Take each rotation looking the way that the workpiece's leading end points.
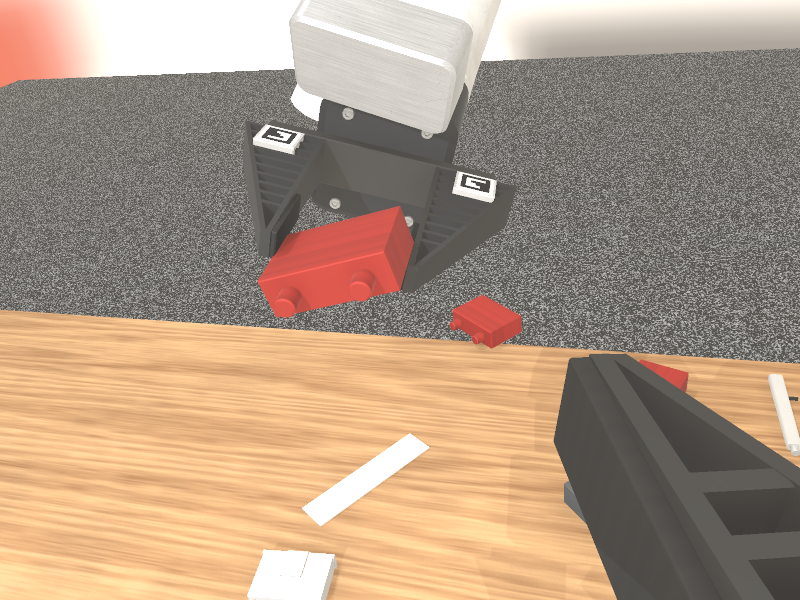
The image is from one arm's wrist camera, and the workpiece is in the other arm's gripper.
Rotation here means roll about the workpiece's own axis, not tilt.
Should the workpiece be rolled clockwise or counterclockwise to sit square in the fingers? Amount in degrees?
Counterclockwise, 30°

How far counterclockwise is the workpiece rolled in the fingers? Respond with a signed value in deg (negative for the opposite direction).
-30
